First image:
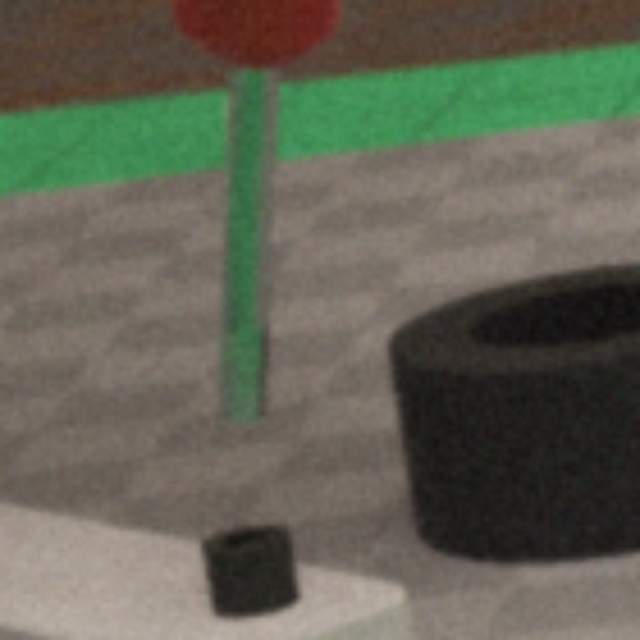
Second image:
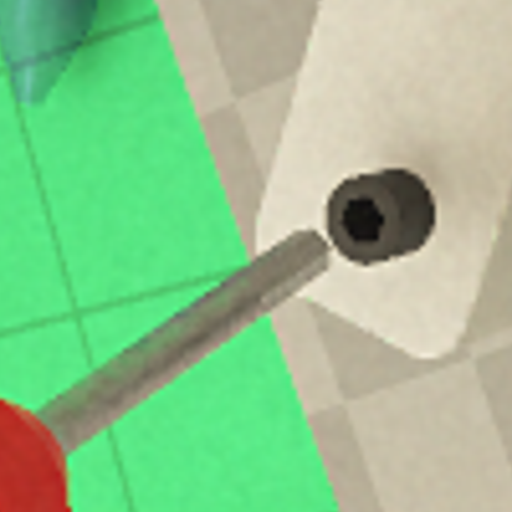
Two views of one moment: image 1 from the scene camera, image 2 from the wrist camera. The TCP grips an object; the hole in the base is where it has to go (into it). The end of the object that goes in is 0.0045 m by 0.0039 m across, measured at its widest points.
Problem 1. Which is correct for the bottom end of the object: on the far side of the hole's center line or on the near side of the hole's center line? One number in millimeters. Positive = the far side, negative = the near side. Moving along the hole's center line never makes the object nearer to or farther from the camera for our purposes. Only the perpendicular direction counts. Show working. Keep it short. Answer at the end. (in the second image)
The second image: tip at (315, 247), hole at (362, 220)
The first image: tip at (242, 415), hole at (245, 538)
Let g be the gap along the axis, d the offset away from the second image's camera, and s the offset downward in the second image
s ≈ 1.2 mm
In the second image it looks 4.6 mm out along the axis: 0.55 g + 0.84 d = 4.6
In the first image it looks 11.0 mm out along the axis: 0.97 g - 0.24 d - 0.08 s = 11.0
Solving: g = 11.0 mm, d = -1.7 mm
Answer: -1.7
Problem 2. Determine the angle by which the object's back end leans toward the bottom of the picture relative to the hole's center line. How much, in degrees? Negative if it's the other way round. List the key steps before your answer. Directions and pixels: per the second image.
Tip at (315, 247)
30 mm back along its center line: (84, 410)
If it were straight, that would be at (105, 304)
The difference has a component of 98.6 px toward the bottom of the picture
At about 12.64 px/mm, that's 98.6 / 12.64 = 7.8 mm
Its back end leans asin(7.8 / 30) = 15° that way, so its tip points toward the top of the picture
Answer: +15
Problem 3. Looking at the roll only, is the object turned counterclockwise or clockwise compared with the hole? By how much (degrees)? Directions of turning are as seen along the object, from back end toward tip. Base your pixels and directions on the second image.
Can't tell exactly from this view: probably between 15° clockwise and 15° counterclockwise. A closer look or another angle would help.
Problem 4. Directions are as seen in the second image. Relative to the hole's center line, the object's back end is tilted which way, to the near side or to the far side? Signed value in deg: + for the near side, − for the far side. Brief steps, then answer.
If it were straight, the object would be seen about 35° from end-on
It's seen about 49° from end-on
Its back end leans 49 - 35 = 14° to the far side, so its tip points to the near side
Answer: -14
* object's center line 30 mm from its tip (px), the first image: (252, 115)
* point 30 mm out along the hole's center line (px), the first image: (189, 215)
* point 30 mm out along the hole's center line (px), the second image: (169, 271)
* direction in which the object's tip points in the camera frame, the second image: [0.58, -0.50, 0.65]
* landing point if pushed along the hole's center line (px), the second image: (380, 229)
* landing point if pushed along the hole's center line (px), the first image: (262, 531)
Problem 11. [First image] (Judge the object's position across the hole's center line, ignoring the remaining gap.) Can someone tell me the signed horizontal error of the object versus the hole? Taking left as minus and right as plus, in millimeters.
+1.7 mm
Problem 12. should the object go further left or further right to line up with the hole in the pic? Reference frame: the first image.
further left
